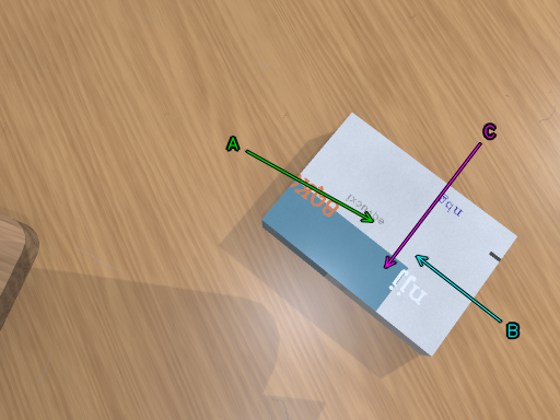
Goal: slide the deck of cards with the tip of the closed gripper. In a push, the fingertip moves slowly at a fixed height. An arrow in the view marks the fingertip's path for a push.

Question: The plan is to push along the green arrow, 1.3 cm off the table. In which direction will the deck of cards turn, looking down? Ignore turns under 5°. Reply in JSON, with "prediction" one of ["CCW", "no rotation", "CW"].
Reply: {"prediction": "no rotation"}
